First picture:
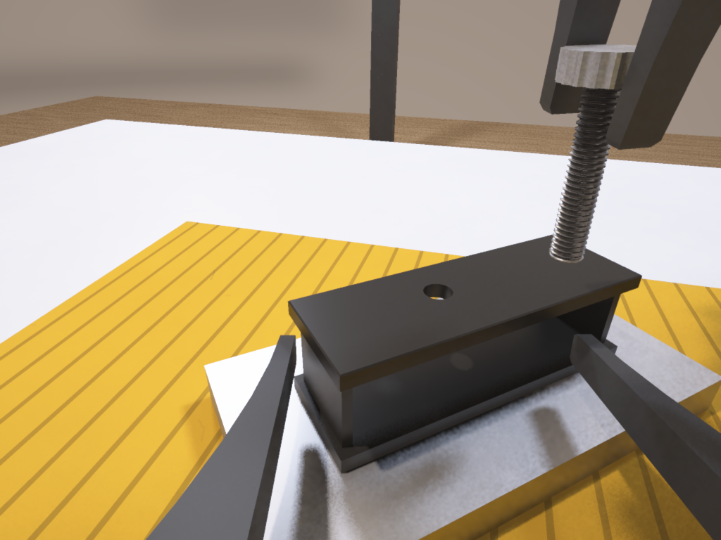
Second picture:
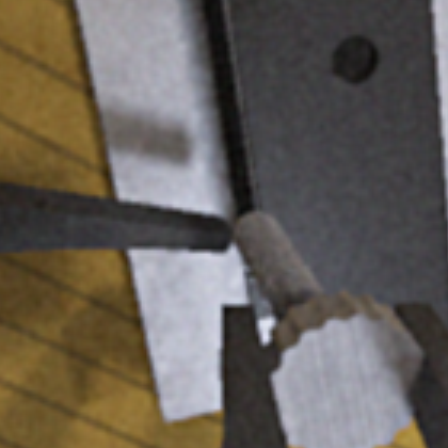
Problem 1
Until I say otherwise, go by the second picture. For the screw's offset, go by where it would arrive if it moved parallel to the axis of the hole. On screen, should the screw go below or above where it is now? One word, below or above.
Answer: above

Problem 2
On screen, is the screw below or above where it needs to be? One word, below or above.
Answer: below

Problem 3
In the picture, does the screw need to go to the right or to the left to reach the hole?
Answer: It needs to go to the right.

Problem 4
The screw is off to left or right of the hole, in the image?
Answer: Left

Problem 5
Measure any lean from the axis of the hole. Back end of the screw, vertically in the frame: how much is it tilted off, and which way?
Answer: 2°, up

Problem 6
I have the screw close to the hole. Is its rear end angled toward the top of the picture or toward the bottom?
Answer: Top

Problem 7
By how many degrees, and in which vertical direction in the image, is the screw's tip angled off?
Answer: 2° down
